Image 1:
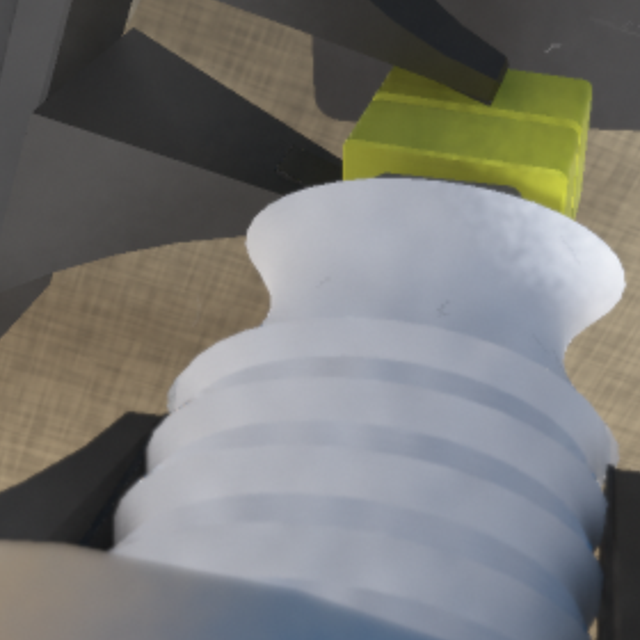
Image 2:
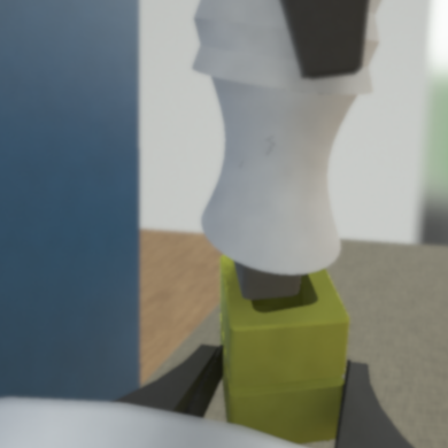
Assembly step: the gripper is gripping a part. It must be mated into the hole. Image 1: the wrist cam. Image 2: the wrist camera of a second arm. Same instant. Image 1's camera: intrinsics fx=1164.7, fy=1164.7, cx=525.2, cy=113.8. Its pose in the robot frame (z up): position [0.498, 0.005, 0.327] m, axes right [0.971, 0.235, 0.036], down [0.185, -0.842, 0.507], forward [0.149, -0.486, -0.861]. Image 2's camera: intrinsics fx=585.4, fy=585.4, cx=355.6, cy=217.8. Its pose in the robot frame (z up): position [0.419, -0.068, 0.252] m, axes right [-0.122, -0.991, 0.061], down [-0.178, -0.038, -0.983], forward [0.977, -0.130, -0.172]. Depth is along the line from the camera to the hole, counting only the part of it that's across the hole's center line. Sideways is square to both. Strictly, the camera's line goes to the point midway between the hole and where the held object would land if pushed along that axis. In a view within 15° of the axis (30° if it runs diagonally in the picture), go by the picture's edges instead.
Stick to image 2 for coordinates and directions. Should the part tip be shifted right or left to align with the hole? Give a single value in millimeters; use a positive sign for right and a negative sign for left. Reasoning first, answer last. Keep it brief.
Leading end at (265, 279), hole at (280, 283)
Gap along the axis ≈ 1.0 mm
Pushed straight in, it lands at (265, 284)
Its miss has a component of 14.9 px left
Scale that way ≈ 6.31 px/mm
Offset = 14.9 / 6.31 = 2.4 mm
Answer: 2.4
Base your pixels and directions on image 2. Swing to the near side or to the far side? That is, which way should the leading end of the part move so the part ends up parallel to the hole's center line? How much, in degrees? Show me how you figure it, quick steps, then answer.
Leading end at (265, 279)
30 mm back along its center line: (281, 87)
If it were straight, that would be at (270, 88)
The difference has a component of 3.3 px to the far side
At about 1.25 px/mm, that's 3.3 / 1.25 = 2.6 mm
Its back end leans asin(2.6 / 30) = 5° that way, so its leading end points to the near side
Answer: 5 deg to the far side
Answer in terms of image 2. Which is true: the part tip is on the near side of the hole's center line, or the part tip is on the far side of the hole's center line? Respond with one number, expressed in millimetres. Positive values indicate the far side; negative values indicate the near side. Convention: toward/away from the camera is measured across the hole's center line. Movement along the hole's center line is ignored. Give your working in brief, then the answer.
Image 2: leading end at (265, 279), hole at (280, 283)
Image 1: leading end at (447, 211), hole at (450, 225)
Let g be the gap along the axis, d the offset away from image 2's camera, and s the offset to the right in image 2
s ≈ -2.4 mm
In image 2 it looks 0.6 mm out along the axis: 0.88 g + 0.48 d + 0.01 s = 0.6
In image 1 it looks -0.8 mm across the axis (right is positive): 0.99 d + 0.13 s = -0.8
Solving: g = 1.0 mm, d = -0.5 mm
Answer: -0.5
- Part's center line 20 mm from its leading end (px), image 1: (414, 340)
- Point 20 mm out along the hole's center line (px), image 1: (401, 341)
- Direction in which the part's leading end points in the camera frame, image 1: [0.09, -0.52, 0.85]
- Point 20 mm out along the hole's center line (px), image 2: (284, 164)
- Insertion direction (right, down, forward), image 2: [-0.08, 0.92, 0.37]
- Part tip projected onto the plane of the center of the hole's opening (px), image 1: (449, 206)
